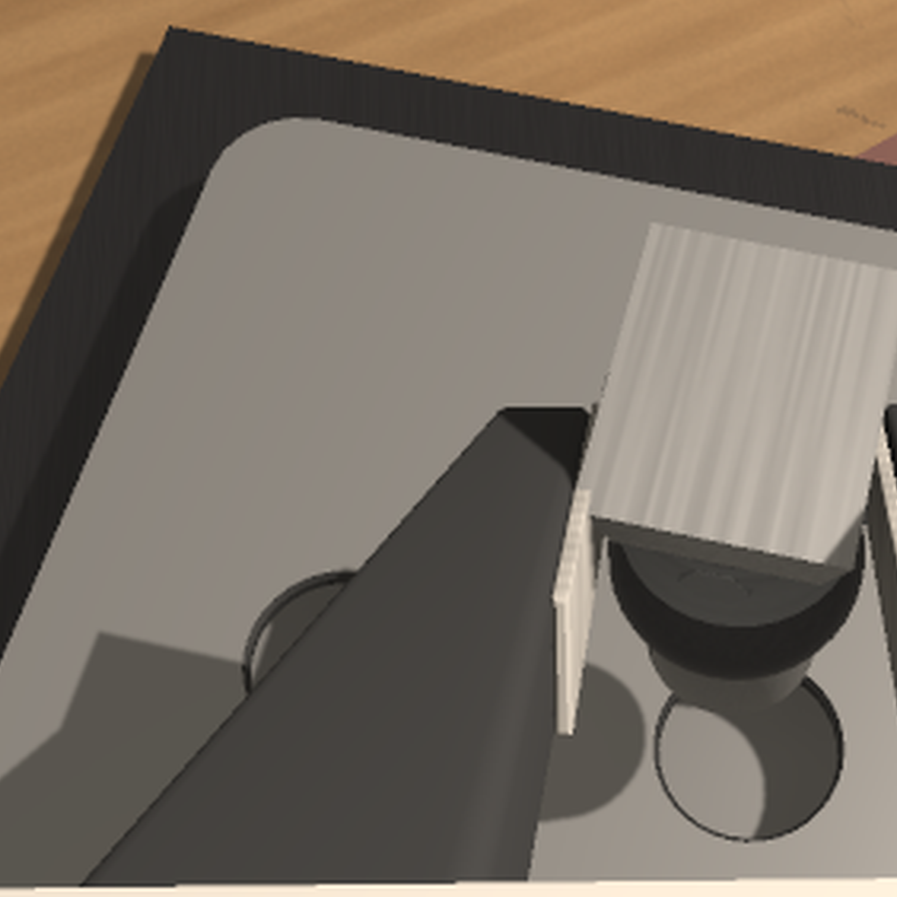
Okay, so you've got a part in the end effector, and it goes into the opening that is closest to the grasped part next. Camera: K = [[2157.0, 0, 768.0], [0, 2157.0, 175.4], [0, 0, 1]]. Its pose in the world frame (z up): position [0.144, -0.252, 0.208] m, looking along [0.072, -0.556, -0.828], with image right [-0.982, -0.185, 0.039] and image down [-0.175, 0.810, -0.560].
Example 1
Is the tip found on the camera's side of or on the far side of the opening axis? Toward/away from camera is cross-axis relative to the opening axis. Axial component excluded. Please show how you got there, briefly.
Tip at (731, 635), opening at (748, 746)
Gap along the axis ≈ 19.8 mm
Pushed straight in, it lands at (726, 717)
Its miss has a component of 26.8 px away from the camera
Scale that way ≈ 10.6 px/mm
Offset = 26.8 / 10.6 = 2.5 mm
Answer: Far side
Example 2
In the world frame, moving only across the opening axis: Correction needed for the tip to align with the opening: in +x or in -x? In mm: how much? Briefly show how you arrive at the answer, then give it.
Move right ≈ 2.3 mm, along [-0.99, -0.12, 0.00]
Move away from the camera ≈ -2.5 mm, along [0.12, -0.99, 0.00]
x: 2.3 × -0.99 + -2.5 × 0.12 = -2.6 mm
Answer: -x, 2.6 mm
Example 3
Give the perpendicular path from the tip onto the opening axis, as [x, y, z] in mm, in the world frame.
[-2.6, 2.2, 0.0]
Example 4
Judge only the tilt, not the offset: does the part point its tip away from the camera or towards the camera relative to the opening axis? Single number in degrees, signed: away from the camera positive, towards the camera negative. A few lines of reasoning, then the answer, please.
If it were straight, the part would be seen about 22° from end-on
It's seen about 22° from end-on
Its top leans 22 - 22 = 0°
Answer: 0
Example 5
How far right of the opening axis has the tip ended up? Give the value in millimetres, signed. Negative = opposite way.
-2.3
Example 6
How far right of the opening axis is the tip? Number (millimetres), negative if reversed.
-2.3
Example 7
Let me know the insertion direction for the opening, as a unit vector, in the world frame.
[0.00, 0.00, -1.00]
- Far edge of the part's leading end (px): (737, 560)
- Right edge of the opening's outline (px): (838, 753)
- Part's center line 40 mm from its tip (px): (745, 416)
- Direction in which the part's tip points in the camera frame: [-0.04, 0.55, 0.83]
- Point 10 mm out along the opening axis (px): (752, 707)
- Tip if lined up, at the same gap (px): (756, 665)
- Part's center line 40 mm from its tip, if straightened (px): (745, 413)
